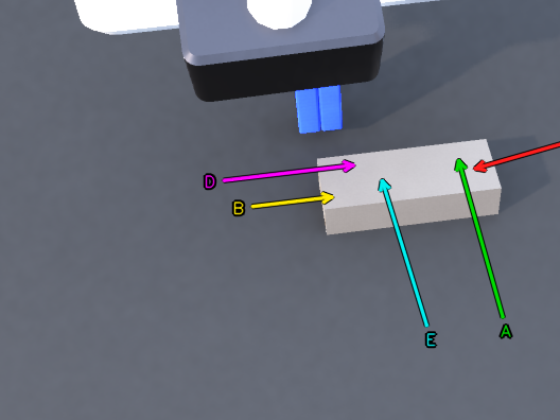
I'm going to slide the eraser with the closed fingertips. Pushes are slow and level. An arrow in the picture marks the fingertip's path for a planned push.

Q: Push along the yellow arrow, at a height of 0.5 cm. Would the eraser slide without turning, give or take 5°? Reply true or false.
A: true

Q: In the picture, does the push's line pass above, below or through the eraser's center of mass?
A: Through it

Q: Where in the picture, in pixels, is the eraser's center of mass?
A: [407, 186]

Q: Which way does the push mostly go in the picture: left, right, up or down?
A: right

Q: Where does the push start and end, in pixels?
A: From [252, 206] to [331, 197]
